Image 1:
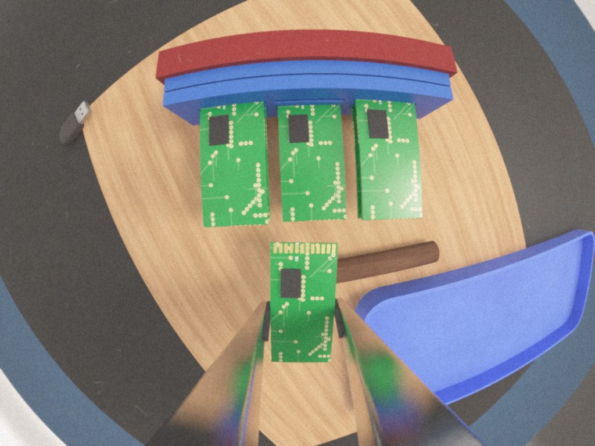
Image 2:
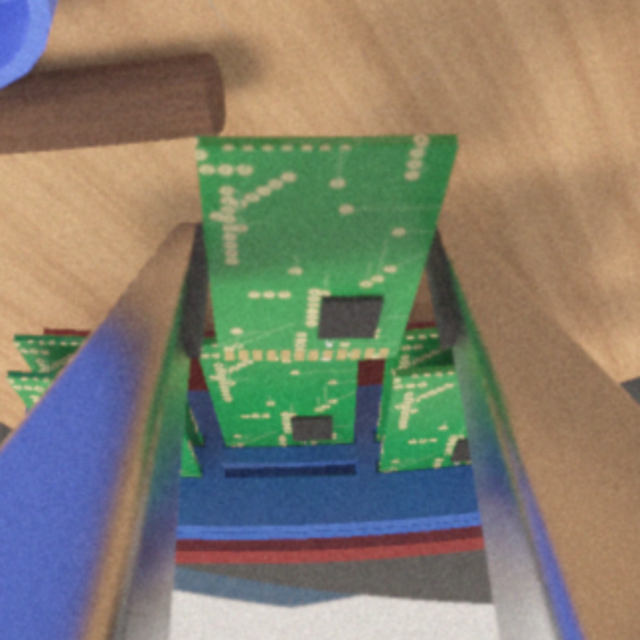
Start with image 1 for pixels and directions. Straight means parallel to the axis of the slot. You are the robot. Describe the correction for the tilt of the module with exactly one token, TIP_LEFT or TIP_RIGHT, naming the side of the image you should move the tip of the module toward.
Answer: TIP_LEFT
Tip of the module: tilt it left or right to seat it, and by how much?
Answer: Left by 3°
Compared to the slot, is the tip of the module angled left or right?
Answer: Right.
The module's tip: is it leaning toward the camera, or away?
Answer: away
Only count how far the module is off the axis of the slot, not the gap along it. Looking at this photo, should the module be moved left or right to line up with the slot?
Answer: It should be moved right.
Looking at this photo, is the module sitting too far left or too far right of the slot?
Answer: It's sitting too far left.
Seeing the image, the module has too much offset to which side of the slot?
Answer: The left
